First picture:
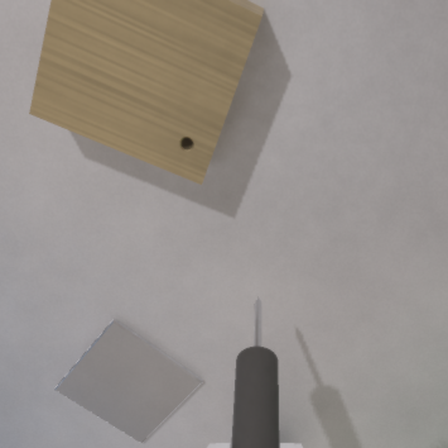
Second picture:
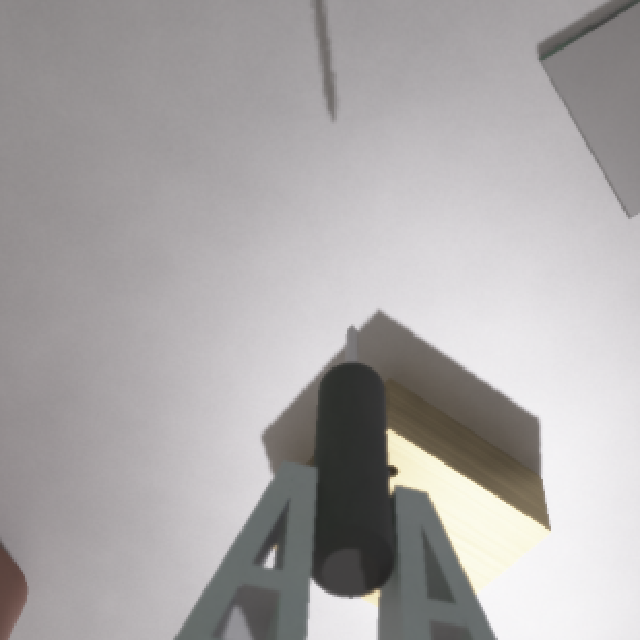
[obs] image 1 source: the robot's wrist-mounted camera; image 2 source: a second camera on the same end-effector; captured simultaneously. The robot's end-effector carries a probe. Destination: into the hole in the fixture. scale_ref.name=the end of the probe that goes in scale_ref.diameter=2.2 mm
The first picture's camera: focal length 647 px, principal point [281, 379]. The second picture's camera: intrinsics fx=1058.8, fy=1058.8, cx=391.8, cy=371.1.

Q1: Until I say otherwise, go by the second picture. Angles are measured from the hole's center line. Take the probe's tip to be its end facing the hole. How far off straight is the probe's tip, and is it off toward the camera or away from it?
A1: 9°, away from the camera
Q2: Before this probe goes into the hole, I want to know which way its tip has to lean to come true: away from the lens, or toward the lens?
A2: Toward the lens
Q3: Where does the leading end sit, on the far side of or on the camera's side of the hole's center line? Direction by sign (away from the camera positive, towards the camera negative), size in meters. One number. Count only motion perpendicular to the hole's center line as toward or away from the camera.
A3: -0.044
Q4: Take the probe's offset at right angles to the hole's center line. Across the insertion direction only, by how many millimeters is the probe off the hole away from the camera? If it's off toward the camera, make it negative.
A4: -44 mm
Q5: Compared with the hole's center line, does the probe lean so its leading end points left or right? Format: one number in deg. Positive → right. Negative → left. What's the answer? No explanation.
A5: -2
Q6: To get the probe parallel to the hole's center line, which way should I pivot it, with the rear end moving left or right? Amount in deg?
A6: left, 2 deg
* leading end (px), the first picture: [258, 296]
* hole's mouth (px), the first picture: [186, 143]
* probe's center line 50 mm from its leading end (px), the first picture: [255, 425]
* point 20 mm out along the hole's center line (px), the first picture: [177, 166]
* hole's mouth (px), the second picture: [390, 471]
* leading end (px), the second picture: [352, 325]
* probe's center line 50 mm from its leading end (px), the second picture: [351, 460]
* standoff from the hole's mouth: 0.010 m
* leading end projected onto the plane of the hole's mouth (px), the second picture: [353, 298]
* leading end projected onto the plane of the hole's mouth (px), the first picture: [259, 281]
